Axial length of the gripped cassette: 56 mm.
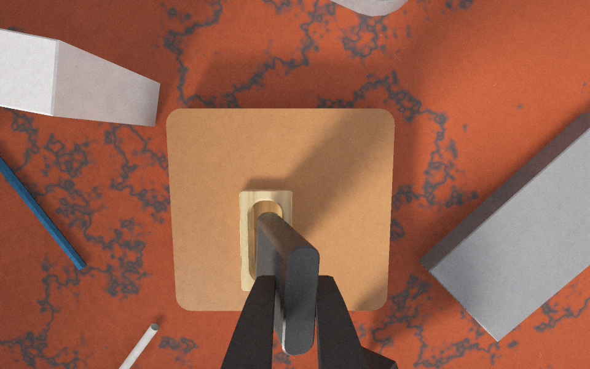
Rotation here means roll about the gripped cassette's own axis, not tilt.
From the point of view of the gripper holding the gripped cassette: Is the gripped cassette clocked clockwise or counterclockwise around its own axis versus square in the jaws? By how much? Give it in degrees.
3.5 degrees clockwise
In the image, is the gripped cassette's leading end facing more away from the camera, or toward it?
Away
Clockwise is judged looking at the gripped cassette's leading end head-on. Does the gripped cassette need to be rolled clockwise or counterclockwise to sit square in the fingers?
Clockwise
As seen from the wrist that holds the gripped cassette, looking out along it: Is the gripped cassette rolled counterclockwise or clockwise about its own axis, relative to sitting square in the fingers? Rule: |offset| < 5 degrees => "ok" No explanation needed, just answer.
ok
